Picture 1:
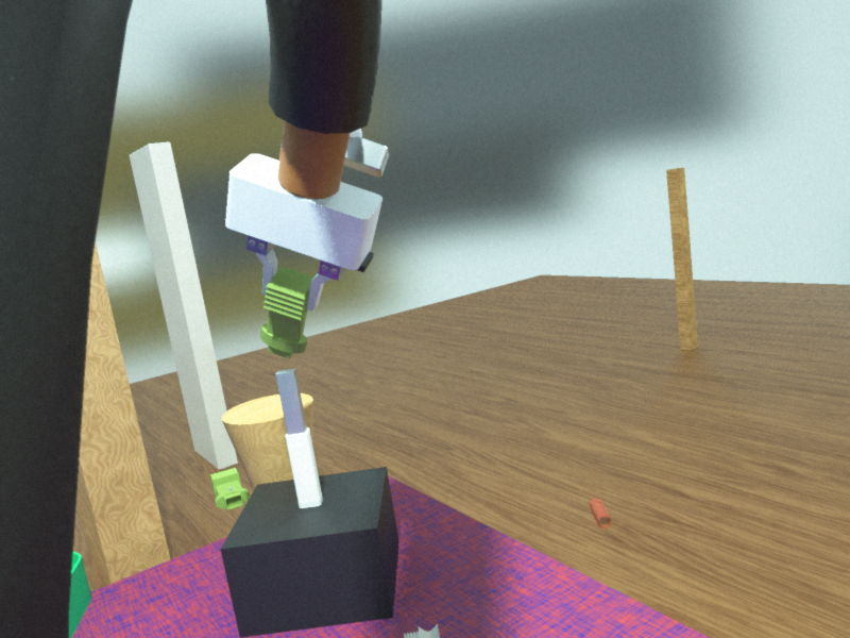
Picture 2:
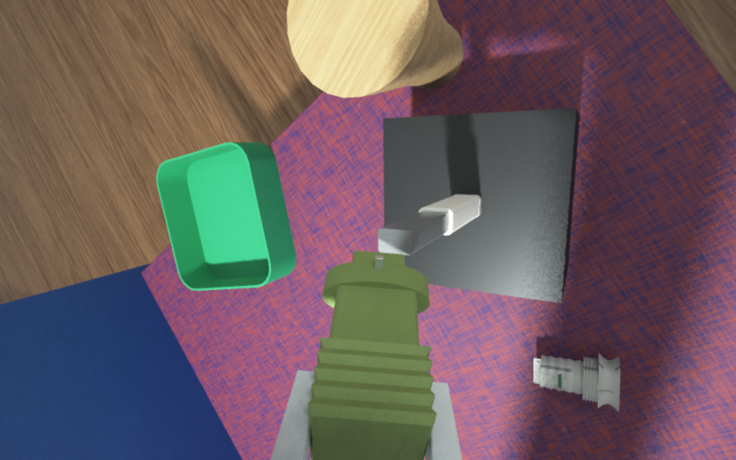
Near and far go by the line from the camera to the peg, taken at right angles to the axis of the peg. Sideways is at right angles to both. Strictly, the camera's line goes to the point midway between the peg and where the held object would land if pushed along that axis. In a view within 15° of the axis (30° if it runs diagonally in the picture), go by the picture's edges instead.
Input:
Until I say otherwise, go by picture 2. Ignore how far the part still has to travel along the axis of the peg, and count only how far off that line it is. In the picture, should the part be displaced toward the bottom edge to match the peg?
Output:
No
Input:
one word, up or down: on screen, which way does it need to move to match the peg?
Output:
up
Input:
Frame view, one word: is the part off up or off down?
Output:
down
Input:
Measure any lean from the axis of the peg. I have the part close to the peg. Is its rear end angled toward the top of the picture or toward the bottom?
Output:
Bottom
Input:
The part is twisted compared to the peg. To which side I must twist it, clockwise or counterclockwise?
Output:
Counterclockwise
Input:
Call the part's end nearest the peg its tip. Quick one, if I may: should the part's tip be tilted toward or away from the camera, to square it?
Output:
Toward
